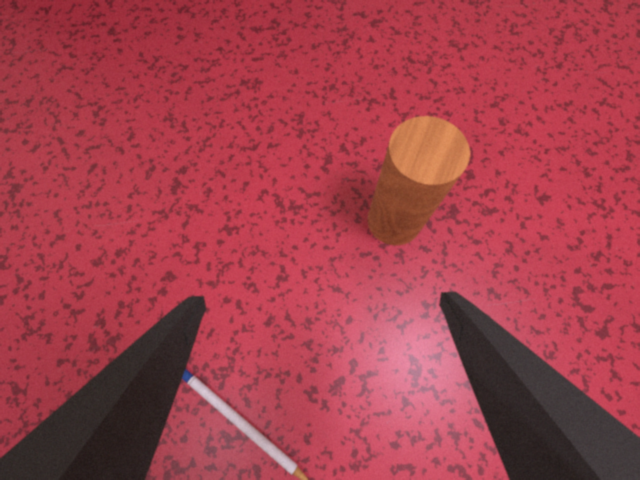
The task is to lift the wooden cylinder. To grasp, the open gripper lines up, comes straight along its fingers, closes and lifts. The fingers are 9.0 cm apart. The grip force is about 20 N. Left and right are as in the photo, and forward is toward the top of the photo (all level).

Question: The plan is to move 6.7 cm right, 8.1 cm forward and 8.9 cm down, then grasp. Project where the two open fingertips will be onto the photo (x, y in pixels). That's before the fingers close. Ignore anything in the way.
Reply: [353, 208] and [482, 205]

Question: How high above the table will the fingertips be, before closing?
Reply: 7.0 cm

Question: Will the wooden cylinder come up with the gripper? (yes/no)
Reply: no
